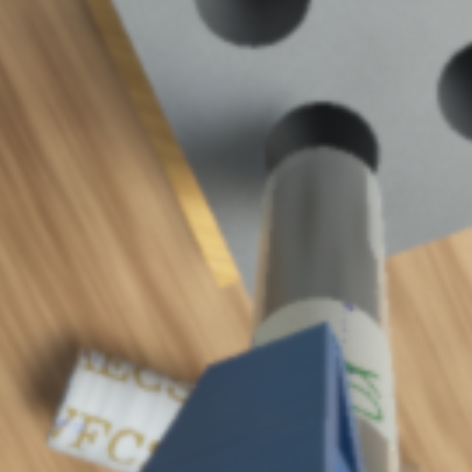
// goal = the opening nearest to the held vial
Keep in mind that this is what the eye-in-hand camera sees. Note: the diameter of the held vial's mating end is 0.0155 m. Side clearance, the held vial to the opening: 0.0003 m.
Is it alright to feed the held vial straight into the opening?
Yes. It's lined up and straight, so guide it straight in.
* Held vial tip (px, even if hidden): [321, 198]
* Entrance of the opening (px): [322, 154]
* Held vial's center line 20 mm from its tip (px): [320, 269]
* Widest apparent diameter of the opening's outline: 114 px
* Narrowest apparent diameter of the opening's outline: 105 px
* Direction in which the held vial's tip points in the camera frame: [0.00, -0.32, 0.95]
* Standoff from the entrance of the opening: 14 mm
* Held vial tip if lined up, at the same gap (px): [321, 198]
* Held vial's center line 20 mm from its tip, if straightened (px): [320, 269]
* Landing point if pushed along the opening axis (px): [322, 154]
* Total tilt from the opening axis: 0°
